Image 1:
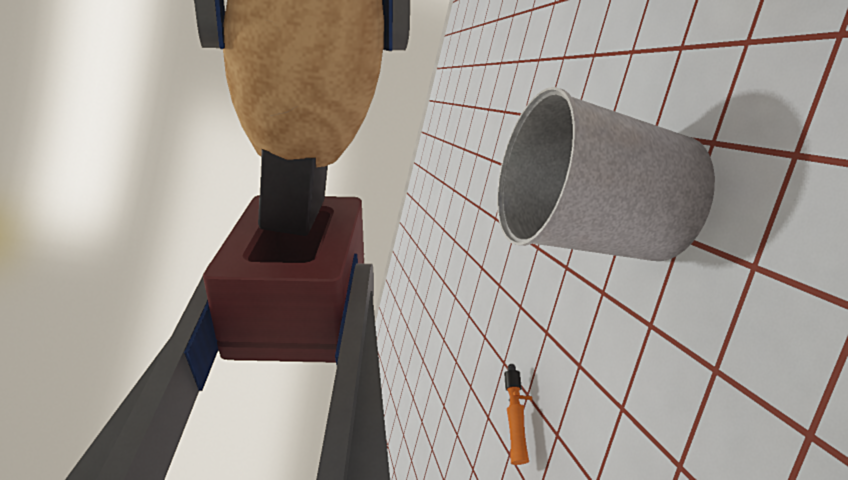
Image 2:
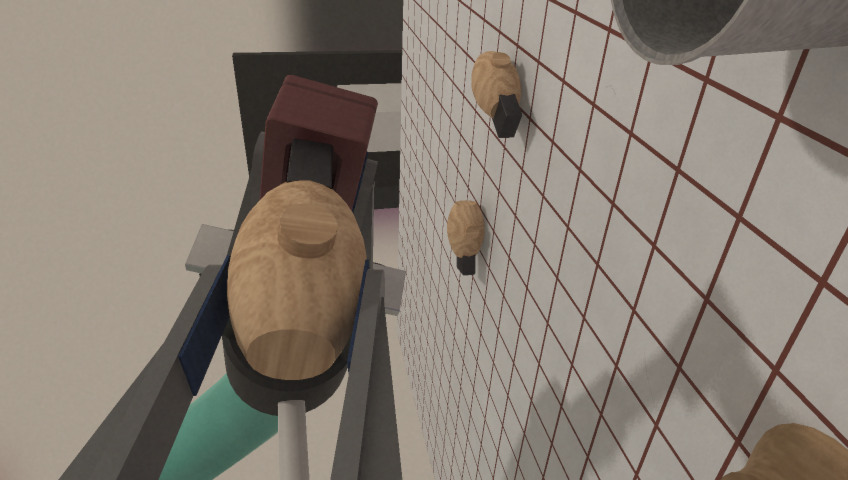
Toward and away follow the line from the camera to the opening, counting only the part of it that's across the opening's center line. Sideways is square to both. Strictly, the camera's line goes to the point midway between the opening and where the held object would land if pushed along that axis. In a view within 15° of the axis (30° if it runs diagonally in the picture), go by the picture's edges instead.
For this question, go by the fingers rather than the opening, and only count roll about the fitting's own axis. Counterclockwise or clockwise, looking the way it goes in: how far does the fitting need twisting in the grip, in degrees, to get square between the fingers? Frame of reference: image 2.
counterclockwise, 15 degrees
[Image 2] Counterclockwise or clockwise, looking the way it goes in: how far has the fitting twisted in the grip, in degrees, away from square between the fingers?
clockwise, 15 degrees
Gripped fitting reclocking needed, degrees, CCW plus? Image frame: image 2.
+15°
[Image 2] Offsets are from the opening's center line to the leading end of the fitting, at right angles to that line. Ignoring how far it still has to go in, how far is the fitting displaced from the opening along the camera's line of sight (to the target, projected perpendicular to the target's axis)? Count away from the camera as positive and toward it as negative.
-5.7 mm
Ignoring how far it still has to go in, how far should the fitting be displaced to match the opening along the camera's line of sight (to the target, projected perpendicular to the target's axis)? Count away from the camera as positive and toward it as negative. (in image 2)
+5.7 mm
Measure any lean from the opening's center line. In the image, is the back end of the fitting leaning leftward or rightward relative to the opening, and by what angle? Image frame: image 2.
Rightward, 8°
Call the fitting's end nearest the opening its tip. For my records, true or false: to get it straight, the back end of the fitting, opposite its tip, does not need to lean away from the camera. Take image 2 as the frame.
False
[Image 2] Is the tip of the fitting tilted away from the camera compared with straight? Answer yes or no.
yes
